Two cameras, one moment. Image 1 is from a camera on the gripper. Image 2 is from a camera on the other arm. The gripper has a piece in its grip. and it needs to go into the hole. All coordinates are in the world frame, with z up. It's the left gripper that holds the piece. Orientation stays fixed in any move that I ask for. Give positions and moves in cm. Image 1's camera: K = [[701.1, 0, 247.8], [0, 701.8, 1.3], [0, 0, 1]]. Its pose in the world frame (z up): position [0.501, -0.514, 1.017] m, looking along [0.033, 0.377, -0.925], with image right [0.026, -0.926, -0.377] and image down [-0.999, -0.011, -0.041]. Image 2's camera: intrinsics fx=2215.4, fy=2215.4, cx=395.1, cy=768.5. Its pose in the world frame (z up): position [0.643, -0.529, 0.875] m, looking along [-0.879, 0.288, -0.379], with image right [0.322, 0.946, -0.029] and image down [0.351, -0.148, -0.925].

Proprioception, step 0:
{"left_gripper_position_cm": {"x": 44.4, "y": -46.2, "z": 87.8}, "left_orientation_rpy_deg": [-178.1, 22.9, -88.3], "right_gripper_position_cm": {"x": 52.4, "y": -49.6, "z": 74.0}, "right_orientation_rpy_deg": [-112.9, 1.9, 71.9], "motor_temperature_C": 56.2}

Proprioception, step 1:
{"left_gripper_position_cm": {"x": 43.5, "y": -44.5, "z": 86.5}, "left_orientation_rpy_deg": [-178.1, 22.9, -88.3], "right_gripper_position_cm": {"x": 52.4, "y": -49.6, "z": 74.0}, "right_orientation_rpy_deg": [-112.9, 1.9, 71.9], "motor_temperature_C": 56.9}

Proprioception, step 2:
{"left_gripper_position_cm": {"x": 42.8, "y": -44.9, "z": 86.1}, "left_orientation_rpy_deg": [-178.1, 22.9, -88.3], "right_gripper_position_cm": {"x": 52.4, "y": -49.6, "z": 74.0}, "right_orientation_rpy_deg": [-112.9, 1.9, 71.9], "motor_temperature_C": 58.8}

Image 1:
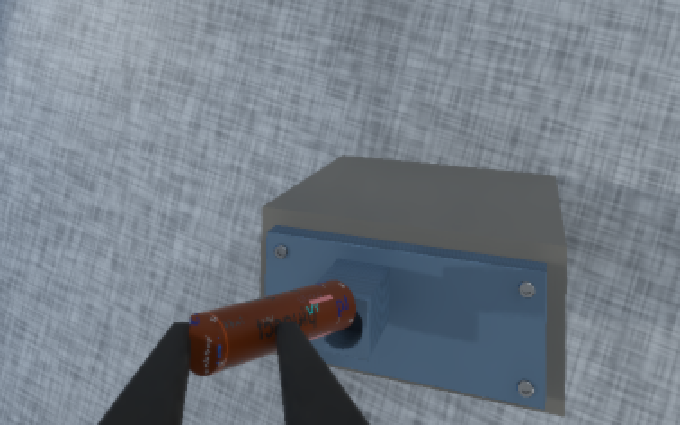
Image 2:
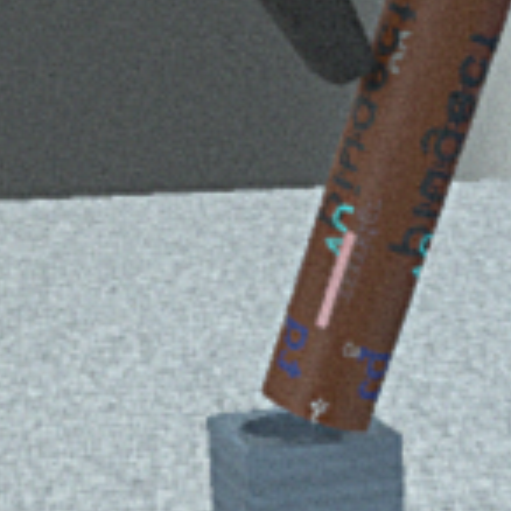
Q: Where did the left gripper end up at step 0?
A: {"x": 44.4, "y": -46.2, "z": 87.8}
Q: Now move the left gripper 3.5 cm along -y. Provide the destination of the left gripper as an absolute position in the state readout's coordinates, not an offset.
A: {"x": 42.8, "y": -48.4, "z": 86.1}
